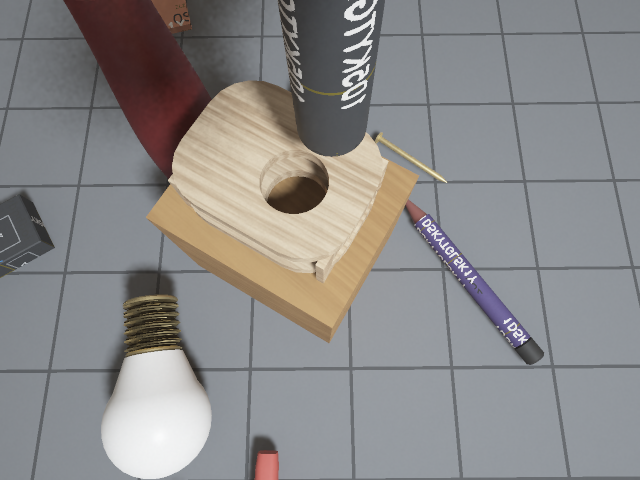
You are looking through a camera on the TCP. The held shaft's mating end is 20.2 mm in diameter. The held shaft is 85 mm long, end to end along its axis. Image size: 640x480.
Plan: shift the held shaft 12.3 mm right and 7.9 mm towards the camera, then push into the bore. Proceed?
Not yet. That move goes the wrong way. Shift the held shaft 12.3 mm left and 7.9 mm towards the camera. Then slide it straight in.
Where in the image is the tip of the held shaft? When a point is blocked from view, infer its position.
[331, 126]
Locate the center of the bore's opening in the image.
[294, 181]
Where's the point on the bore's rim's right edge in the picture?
[329, 179]
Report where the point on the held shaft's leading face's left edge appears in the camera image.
[300, 128]
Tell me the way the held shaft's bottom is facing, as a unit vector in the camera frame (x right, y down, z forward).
[0.03, 0.27, 0.96]
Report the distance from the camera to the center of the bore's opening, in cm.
14.9 cm
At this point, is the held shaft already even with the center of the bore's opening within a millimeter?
no
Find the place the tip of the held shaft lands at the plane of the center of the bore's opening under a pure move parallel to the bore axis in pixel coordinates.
[330, 157]
